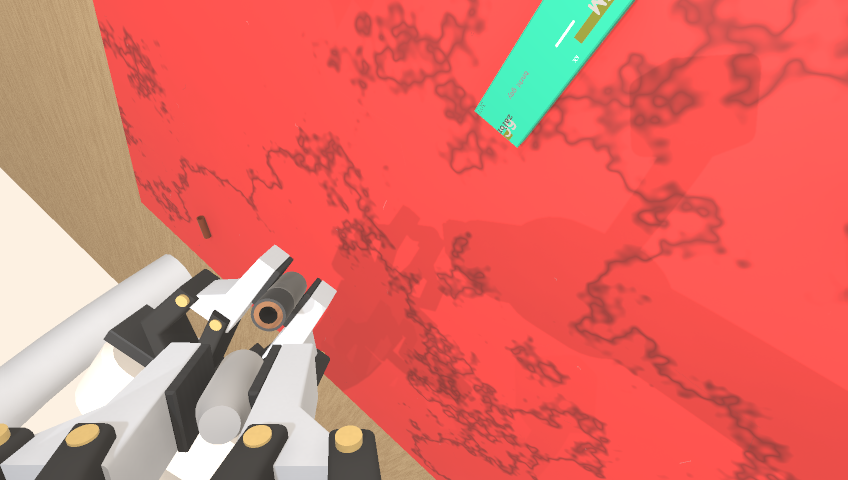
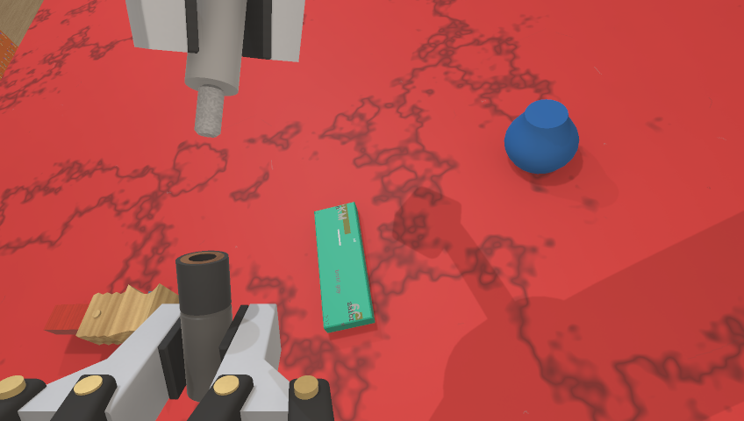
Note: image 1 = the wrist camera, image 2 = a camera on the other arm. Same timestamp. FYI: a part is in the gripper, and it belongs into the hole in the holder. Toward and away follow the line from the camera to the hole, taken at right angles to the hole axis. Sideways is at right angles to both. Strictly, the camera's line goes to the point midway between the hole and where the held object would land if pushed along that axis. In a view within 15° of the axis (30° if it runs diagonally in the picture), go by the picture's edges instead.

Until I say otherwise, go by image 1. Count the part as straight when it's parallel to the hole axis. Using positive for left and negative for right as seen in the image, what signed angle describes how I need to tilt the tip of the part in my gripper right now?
-12°
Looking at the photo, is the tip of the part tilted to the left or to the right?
To the left.
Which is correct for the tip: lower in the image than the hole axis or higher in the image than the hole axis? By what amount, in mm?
Lower, 2.3 mm
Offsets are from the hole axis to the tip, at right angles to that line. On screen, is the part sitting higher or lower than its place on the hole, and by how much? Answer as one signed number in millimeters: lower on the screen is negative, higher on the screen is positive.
-2.3 mm
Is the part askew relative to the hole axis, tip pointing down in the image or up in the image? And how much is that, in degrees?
Down, 9°
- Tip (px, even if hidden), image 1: [247, 359]
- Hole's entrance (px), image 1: [268, 315]
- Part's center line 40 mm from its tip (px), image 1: [223, 417]
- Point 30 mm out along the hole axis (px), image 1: [236, 354]
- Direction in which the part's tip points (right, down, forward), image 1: [-0.25, -0.03, 0.97]
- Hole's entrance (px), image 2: [202, 257]
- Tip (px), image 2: [207, 135]
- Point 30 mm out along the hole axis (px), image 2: [193, 128]
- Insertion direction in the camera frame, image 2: [-0.01, 0.98, 0.19]
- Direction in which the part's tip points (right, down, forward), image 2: [-0.07, 1.00, -0.07]
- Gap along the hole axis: 28.6 mm
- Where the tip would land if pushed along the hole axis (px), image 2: [215, 258]
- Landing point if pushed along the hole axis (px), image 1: [275, 321]
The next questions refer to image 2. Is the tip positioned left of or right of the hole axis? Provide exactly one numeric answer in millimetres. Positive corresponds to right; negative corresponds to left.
+2.8
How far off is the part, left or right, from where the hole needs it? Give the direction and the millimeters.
2.8 mm right
